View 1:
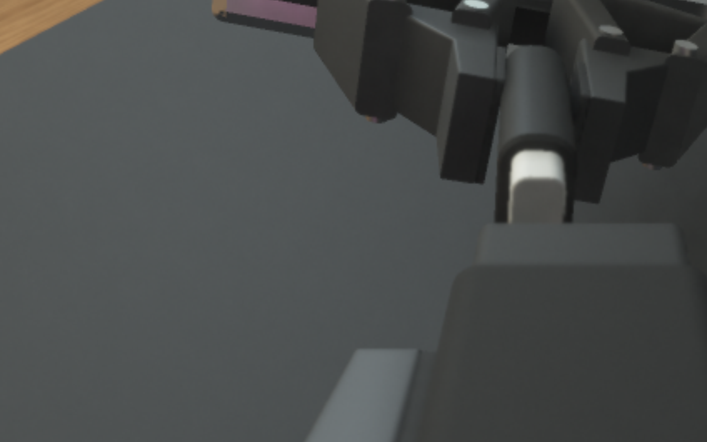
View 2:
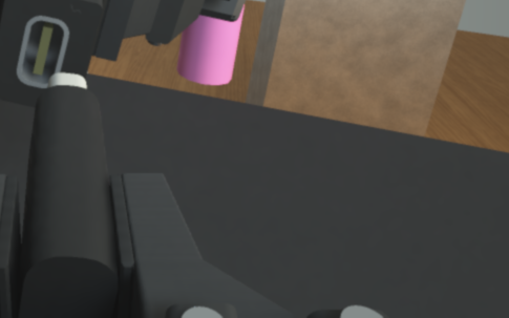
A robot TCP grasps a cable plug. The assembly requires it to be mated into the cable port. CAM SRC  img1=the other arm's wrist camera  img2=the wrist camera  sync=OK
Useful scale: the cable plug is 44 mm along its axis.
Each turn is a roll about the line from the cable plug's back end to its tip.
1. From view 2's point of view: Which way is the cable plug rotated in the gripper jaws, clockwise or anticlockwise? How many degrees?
clockwise, 8°
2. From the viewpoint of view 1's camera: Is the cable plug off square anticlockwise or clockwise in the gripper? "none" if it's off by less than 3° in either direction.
anticlockwise
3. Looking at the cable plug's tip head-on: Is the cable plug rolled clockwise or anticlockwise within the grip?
anticlockwise
